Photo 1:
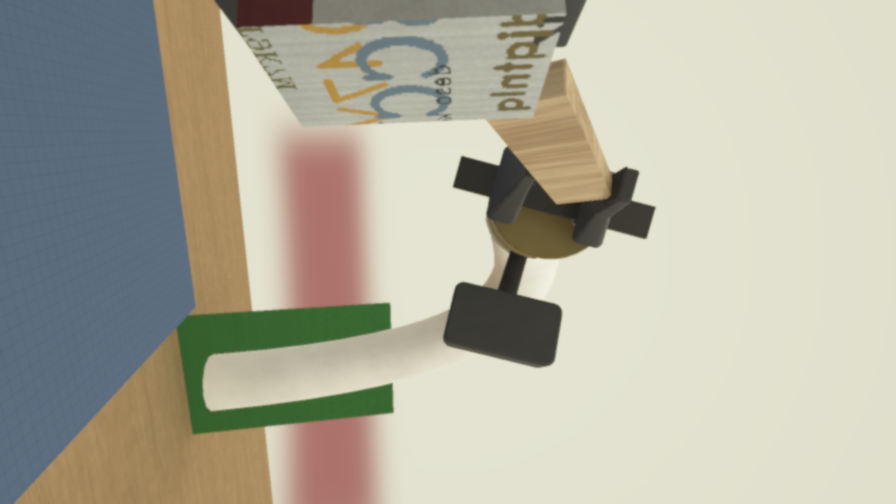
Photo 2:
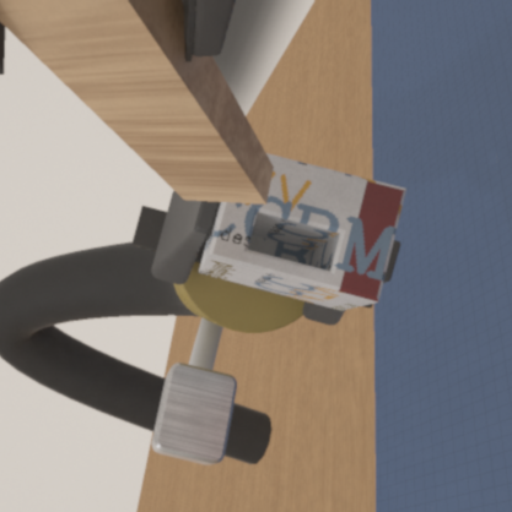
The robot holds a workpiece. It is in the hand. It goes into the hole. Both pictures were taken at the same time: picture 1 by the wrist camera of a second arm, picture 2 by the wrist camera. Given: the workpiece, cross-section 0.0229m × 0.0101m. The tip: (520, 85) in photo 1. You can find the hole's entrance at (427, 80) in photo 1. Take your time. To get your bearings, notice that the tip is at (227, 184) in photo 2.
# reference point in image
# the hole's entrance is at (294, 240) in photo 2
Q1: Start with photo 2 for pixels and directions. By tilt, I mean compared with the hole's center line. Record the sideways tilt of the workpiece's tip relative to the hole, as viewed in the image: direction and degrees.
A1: Right, 24.2°
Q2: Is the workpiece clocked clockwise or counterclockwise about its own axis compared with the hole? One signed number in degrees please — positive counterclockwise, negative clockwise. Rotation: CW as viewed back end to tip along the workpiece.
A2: 3.9
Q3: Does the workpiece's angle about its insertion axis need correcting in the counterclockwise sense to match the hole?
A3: No.
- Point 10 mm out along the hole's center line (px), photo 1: (429, 103)
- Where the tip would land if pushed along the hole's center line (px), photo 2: (221, 199)
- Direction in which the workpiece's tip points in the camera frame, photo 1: [-0.44, -0.19, -0.88]
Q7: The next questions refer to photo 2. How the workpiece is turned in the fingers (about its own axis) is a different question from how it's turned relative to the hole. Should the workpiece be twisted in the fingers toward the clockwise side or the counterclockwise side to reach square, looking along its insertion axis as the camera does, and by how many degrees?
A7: the counterclockwise side, 16.2 degrees
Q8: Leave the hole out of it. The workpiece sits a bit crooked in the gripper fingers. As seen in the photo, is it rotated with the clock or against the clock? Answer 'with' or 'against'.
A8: with
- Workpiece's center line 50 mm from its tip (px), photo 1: (563, 157)
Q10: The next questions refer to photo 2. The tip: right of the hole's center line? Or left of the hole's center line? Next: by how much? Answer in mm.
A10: Left, 21 mm
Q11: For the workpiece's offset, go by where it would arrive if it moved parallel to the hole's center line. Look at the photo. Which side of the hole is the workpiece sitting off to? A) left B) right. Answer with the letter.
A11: A
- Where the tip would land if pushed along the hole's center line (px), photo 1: (529, 50)
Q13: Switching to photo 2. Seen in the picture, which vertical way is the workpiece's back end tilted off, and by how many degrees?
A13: Up, 6.1°
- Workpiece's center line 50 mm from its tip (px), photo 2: (151, 87)
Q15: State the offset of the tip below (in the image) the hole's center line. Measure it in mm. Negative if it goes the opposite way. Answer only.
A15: -13
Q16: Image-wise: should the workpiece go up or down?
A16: Down
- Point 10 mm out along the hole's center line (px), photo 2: (304, 233)
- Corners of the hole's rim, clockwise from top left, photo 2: (258, 211), (341, 232), (331, 271), (248, 249)
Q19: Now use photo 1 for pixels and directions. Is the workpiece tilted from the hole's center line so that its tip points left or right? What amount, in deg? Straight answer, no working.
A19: Left, 24.9°
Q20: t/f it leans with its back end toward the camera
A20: false
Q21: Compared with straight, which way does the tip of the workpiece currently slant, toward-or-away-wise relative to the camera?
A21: Toward the camera
